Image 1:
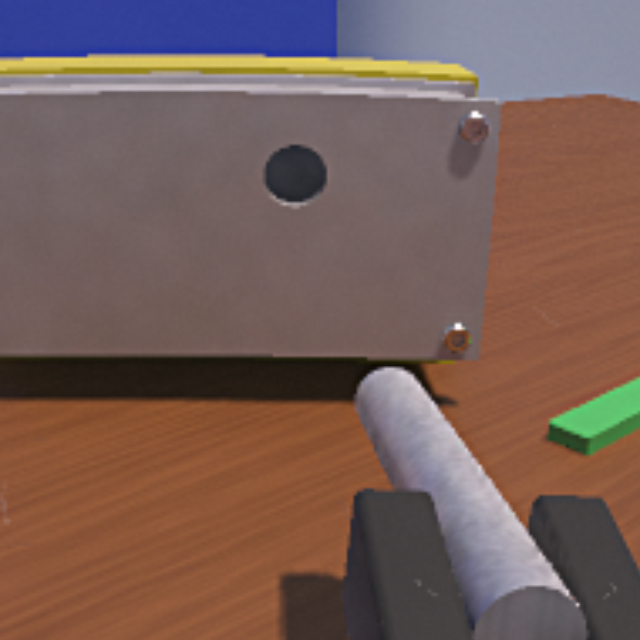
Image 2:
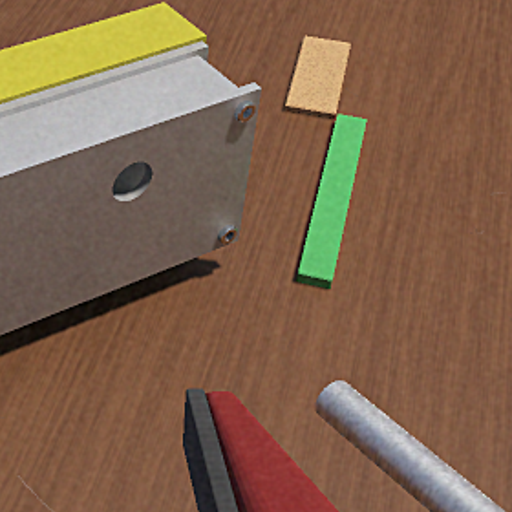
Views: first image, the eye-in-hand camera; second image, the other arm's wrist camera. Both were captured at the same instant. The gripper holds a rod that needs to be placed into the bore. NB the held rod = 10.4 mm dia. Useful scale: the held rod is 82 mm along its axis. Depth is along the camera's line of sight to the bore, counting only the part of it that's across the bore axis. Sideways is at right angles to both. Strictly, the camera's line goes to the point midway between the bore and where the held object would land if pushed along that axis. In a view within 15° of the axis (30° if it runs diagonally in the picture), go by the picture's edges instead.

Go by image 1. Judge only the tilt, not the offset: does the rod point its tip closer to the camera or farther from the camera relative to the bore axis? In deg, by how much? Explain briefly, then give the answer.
If it were straight, the rod would be seen about 25° from end-on
It's seen about 17° from end-on
Its back end leans 25 - 17 = 8° closer to the camera, so its tip points farther from the camera
Answer: 8° farther
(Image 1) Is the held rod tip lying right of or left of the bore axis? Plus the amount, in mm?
2.2 mm right
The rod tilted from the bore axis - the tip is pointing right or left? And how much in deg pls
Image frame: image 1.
3° left
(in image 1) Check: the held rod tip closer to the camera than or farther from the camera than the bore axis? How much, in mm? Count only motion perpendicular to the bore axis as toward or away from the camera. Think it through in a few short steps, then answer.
Image 1: tip at [389, 401], bore at [295, 176]
Image 2: tip at [331, 398], bore at [132, 181]
Let g be the gap along the axis, d the offset away from image 1's camera, and s the offset to the right in image 1
s ≈ 2.2 mm
In image 1 it looks 36.0 mm out along the axis: 0.23 g + 0.97 d - 0.02 s = 36.0
In image 2 it looks 71.4 mm out along the axis: 0.77 g + 0.62 d + 0.16 s = 71.4
Solving: g = 77.1 mm, d = 18.9 mm
Answer: 18.9 mm farther
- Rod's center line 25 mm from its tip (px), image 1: [418, 449]
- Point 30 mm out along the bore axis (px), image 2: [195, 245]
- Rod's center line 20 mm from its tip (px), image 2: [390, 447]
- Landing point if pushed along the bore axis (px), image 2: [155, 218]
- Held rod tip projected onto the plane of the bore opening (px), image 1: [336, 256]
